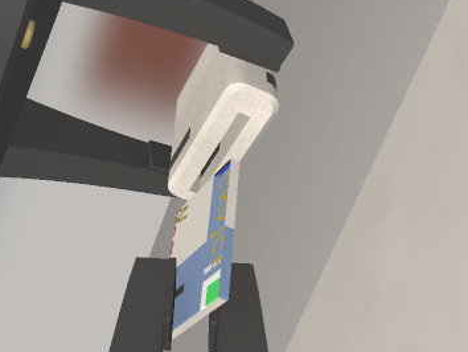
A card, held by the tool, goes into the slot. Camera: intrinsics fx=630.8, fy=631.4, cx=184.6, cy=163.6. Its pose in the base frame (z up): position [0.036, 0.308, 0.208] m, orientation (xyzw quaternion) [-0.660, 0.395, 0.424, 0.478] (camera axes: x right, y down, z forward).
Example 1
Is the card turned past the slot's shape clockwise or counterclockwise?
clockwise
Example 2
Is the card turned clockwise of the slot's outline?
Yes.
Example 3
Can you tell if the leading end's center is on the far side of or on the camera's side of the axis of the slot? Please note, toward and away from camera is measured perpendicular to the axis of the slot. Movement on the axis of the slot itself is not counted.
Far side
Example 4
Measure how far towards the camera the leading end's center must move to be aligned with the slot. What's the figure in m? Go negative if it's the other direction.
0.0046
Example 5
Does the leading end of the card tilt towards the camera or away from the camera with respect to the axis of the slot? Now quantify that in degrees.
10 degrees towards
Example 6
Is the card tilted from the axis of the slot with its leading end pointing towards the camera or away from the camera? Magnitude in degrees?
10 degrees towards
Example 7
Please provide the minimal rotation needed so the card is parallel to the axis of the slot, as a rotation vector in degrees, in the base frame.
[0, 0, 11]
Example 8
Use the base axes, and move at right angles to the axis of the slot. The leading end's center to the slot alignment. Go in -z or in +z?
-z
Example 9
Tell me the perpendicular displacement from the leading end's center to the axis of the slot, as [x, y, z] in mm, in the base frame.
[4.5, -2.4, -0.6]
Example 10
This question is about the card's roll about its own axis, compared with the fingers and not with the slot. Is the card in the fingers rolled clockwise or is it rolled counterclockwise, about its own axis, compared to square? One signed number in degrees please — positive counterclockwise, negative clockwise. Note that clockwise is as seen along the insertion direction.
-27
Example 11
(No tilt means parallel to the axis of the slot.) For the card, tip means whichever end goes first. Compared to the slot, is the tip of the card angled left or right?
Right.
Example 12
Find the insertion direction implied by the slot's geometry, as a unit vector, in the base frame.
[0.47, 0.89, 0.00]
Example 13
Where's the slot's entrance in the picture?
(218, 155)
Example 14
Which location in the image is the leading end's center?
(206, 188)
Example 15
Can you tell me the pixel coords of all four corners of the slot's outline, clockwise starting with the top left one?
(238, 112), (250, 117), (199, 194), (188, 190)
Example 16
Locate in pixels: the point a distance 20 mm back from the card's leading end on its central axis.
(196, 267)
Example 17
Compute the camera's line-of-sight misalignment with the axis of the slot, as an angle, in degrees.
39
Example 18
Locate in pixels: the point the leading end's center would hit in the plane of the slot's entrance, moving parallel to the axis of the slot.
(207, 171)
